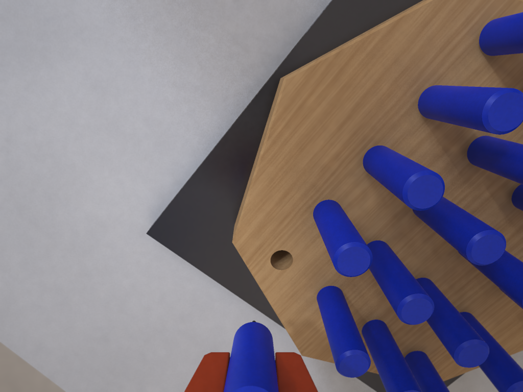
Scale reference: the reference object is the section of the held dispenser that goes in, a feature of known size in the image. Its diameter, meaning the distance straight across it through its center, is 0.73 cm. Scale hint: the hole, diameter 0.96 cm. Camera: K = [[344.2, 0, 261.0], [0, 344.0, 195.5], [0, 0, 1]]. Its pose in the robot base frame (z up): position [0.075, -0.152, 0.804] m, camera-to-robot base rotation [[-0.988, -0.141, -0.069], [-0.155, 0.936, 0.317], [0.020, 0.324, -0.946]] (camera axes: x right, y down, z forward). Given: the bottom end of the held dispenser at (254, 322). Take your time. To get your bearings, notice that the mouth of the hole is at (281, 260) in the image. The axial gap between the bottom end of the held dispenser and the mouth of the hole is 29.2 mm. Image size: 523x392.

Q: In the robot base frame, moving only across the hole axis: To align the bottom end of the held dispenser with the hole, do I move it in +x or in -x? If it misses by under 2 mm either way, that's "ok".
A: -x
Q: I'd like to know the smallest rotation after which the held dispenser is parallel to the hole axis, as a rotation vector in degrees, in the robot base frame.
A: [-21, -4, 0]
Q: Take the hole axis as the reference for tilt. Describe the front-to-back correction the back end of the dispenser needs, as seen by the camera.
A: Leaning away from the camera
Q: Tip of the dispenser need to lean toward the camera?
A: Yes
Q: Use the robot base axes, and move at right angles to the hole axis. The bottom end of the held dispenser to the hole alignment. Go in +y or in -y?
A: -y
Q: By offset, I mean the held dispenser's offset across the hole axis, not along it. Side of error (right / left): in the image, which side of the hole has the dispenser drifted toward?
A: Left
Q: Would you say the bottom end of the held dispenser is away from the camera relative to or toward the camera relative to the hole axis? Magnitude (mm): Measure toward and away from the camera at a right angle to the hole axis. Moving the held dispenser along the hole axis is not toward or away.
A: Away, 7.3 mm
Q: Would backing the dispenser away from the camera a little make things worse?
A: Yes
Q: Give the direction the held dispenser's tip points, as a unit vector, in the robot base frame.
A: [-0.07, 0.35, -0.93]
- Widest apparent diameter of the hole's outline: 23 px
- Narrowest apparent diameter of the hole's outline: 20 px
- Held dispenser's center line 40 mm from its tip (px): (251, 379)
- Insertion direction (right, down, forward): [-0.02, -0.32, 0.95]
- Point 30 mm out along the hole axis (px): (288, 304)
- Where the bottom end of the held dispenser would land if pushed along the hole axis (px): (254, 277)
